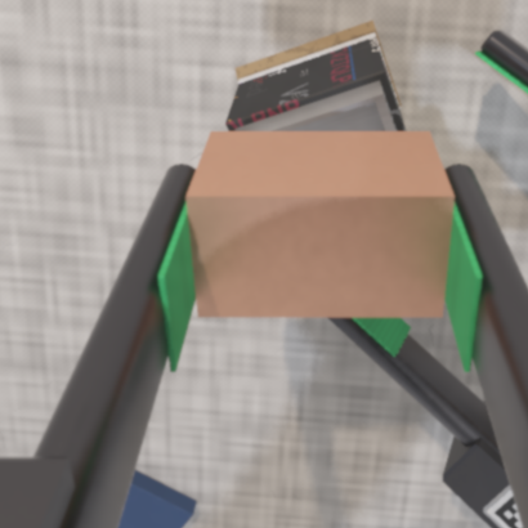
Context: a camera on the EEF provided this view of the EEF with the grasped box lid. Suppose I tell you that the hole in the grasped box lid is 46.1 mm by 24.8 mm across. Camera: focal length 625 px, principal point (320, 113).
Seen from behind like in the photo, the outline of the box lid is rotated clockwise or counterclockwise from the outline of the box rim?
clockwise
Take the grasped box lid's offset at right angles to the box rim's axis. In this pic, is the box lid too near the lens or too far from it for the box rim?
Too near
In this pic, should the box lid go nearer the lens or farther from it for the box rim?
Farther
